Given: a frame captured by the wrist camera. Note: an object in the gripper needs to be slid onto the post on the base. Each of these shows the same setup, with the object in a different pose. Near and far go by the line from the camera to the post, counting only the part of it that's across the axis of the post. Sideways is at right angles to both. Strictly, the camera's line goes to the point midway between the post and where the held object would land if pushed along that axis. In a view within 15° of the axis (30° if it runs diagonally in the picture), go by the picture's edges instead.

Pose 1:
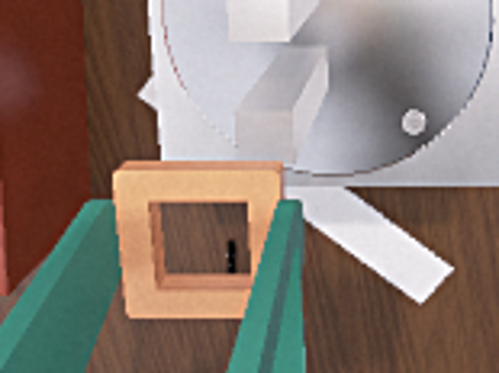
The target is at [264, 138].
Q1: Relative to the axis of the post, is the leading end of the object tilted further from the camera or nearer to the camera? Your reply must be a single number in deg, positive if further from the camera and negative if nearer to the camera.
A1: 0
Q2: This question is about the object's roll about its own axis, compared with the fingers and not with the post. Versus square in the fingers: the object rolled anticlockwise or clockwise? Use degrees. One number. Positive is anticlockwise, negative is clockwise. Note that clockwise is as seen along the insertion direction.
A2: 0
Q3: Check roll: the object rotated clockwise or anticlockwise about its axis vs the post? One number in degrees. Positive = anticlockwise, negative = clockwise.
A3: 0
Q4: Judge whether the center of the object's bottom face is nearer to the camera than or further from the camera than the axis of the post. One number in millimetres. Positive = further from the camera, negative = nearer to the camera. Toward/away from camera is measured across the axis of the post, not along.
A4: 0.0
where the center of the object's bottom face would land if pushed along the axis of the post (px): [264, 138]

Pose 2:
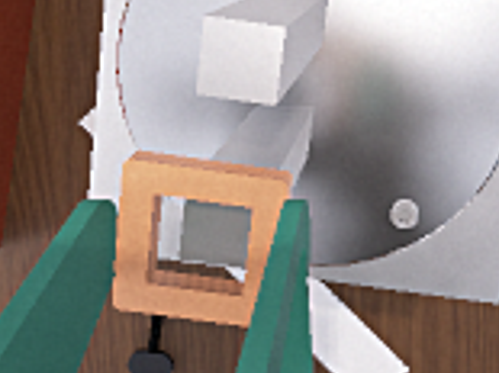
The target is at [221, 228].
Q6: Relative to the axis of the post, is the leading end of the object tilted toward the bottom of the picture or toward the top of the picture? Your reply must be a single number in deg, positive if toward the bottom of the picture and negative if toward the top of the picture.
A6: -2
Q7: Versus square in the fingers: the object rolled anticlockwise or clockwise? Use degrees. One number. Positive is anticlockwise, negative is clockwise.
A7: -9
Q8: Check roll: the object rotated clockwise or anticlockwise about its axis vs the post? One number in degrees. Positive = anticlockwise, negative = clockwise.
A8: 0
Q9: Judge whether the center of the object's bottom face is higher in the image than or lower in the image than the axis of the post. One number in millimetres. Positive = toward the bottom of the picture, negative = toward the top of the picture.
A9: +0.5
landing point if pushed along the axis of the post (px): [208, 231]

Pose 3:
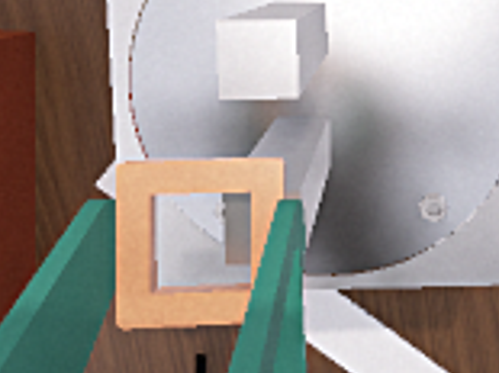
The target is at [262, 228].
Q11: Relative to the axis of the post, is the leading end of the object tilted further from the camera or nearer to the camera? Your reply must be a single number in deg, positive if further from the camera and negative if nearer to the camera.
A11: +10
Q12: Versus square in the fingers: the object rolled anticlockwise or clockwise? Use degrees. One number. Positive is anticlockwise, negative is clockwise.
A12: +1
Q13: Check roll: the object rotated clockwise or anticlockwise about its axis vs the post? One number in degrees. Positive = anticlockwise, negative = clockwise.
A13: 0
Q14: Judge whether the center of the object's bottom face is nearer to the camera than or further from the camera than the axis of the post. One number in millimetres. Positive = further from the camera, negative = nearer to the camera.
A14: +4.0
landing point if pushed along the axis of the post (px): [210, 231]

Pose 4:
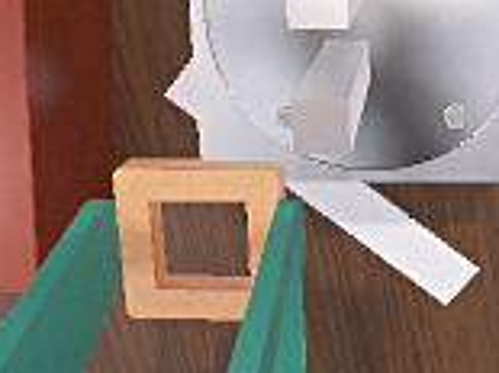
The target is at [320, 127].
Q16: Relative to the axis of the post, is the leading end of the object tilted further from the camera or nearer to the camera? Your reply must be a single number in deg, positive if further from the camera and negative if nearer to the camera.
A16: -1
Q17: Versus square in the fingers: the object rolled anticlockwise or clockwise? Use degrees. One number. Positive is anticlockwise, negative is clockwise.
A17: 0
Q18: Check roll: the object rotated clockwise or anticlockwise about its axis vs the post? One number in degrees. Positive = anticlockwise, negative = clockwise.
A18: 0
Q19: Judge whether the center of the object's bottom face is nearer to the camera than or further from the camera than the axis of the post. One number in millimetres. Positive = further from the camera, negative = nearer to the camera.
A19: +7.4
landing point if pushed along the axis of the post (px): [264, 141]

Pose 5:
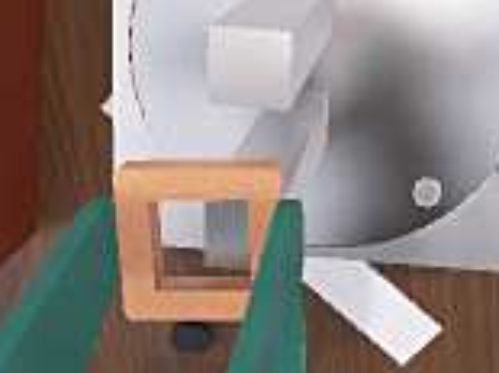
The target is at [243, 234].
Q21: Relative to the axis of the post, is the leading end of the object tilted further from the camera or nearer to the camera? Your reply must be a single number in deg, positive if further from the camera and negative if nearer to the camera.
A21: +2
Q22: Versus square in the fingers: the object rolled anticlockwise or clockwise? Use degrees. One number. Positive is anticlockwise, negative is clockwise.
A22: 0
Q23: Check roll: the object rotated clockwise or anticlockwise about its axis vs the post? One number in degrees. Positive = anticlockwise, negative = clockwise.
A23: +5
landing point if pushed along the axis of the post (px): [210, 231]

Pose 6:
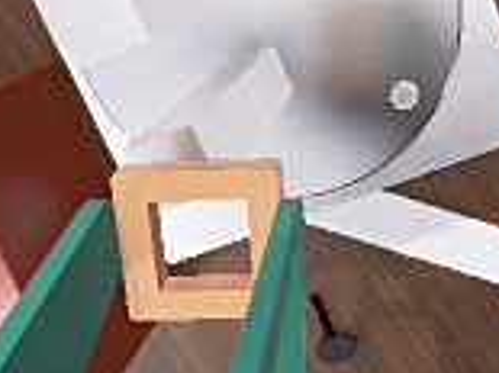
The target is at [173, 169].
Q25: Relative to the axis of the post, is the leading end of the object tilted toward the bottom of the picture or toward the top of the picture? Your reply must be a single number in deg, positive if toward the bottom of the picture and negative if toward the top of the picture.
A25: 0
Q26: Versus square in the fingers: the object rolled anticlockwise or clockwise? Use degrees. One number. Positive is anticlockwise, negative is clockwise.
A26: +2
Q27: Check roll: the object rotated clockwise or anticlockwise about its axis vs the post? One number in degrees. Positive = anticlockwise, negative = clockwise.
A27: -20
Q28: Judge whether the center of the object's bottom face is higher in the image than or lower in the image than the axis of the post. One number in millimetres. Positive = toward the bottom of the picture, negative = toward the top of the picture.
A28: +6.5
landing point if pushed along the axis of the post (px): [224, 210]
